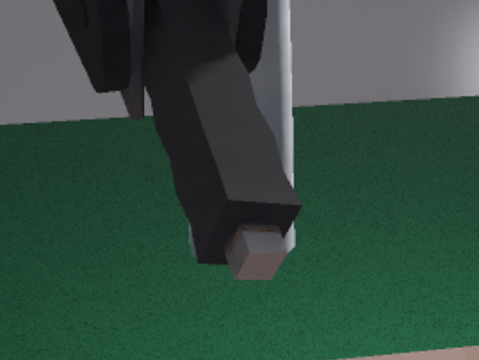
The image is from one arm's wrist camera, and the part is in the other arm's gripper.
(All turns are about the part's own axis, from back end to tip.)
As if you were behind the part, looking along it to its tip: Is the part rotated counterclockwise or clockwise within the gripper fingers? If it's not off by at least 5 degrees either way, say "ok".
Counterclockwise
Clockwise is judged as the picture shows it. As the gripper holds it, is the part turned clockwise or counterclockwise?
Clockwise
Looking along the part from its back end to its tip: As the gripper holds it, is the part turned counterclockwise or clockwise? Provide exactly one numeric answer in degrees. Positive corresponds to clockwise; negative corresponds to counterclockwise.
-15
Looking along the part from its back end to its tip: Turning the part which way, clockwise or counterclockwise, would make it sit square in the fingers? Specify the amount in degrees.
Clockwise, 15 degrees
